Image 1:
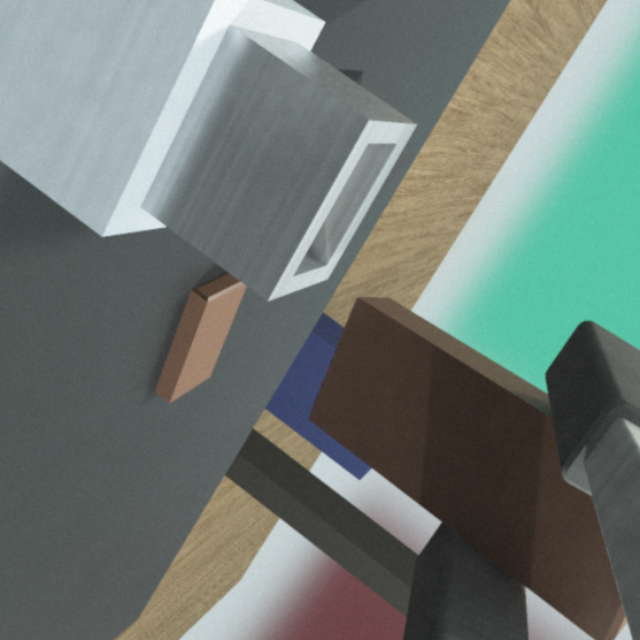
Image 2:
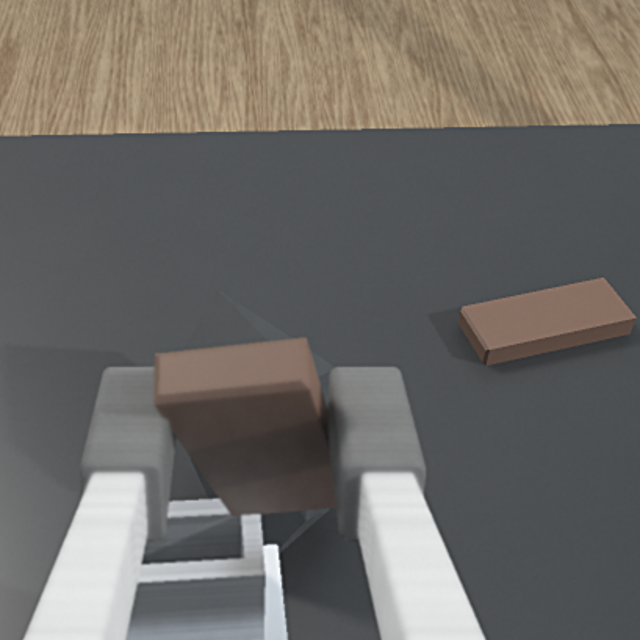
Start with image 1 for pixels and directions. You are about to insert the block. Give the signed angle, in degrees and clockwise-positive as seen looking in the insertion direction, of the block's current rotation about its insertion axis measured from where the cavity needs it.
+4°
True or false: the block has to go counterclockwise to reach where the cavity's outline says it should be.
True.
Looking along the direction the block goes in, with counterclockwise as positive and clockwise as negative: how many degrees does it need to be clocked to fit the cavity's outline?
4°
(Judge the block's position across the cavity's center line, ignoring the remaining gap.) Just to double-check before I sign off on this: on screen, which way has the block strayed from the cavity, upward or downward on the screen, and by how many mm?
Downward, 17.9 mm
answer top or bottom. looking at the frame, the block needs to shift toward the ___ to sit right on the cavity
top
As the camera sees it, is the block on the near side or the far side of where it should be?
the far side
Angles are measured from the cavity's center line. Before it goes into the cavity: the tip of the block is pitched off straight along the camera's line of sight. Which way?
Away from the lens
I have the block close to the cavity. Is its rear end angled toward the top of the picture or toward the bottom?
Top
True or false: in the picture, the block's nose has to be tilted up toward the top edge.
True
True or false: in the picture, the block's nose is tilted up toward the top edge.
False
